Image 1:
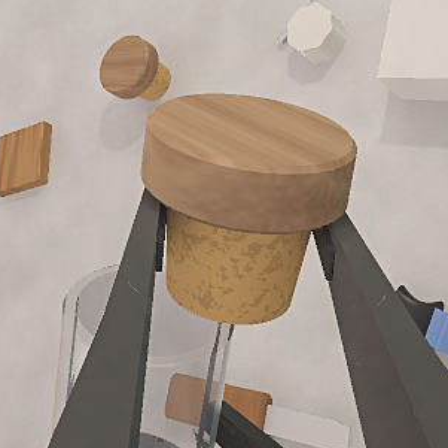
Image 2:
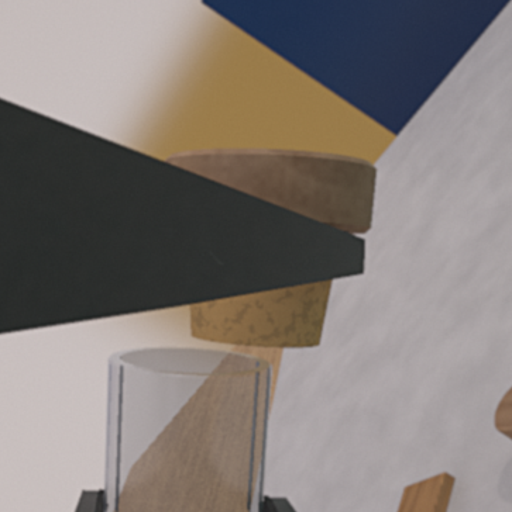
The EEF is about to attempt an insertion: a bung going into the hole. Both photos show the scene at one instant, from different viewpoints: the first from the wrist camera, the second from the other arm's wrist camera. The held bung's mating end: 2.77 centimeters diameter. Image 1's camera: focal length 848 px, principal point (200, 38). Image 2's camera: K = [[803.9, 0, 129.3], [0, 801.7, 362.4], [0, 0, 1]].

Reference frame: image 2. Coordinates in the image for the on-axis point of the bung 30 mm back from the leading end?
(267, 179)
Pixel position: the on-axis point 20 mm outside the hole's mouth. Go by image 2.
(194, 261)
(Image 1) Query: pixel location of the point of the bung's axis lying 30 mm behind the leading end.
(250, 142)
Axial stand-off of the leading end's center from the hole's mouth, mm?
6 mm
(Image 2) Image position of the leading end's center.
(254, 339)
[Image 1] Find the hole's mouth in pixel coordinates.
(149, 309)
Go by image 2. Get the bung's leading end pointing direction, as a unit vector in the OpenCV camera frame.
[-0.06, 0.99, 0.14]
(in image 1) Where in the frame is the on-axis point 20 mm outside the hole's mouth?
(161, 216)
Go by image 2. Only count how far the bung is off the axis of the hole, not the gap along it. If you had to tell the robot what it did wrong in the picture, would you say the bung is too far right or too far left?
I'd say it's too far right.
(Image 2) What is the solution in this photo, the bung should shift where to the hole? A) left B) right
A
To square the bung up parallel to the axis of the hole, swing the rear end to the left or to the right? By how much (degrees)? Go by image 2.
left, 0.9 degrees
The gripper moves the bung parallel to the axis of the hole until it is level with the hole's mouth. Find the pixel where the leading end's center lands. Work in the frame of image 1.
(224, 315)
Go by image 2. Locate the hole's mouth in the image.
(189, 359)
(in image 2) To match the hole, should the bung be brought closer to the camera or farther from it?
Farther
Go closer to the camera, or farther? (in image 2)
Farther.
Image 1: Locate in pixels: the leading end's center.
(228, 288)
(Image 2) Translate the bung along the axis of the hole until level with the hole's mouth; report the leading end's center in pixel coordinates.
(252, 370)
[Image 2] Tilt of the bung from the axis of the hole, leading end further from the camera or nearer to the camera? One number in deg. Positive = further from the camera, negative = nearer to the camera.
-2.2
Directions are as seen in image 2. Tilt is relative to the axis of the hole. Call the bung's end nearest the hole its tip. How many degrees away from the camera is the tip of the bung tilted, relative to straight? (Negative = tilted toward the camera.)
-2.2°
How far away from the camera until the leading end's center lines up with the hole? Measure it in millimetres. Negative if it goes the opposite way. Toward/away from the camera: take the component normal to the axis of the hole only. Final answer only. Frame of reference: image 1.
-2
